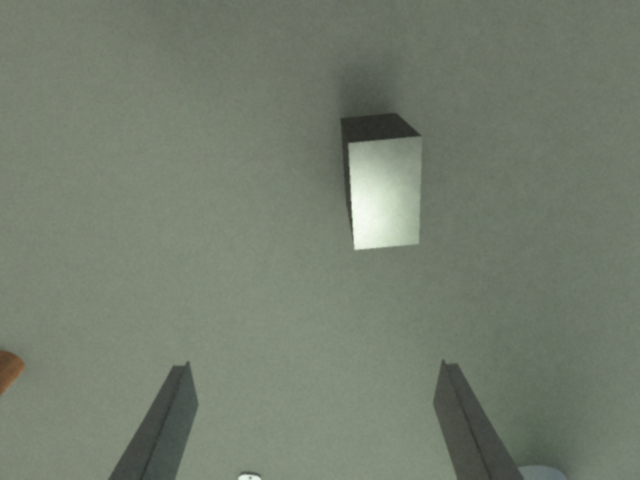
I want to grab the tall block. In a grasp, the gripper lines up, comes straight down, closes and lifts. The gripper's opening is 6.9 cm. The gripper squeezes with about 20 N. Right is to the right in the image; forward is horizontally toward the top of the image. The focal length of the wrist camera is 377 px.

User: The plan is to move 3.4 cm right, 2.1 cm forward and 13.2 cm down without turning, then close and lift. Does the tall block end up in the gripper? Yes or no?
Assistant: Yes

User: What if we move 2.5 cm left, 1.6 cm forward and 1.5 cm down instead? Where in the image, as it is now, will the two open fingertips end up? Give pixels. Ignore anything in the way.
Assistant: (115, 305) and (346, 304)

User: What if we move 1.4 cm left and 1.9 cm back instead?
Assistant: (158, 427) and (382, 425)

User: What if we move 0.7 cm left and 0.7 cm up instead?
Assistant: (162, 403) and (419, 401)

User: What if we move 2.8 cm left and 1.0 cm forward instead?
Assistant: (85, 358) and (340, 357)

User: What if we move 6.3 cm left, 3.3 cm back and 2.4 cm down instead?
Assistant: (59, 396) and (242, 394)

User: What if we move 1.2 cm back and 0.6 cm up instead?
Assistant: (194, 430) and (437, 428)

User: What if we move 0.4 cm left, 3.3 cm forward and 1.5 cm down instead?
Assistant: (178, 257) and (425, 256)

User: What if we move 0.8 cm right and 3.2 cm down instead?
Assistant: (242, 311) and (433, 310)
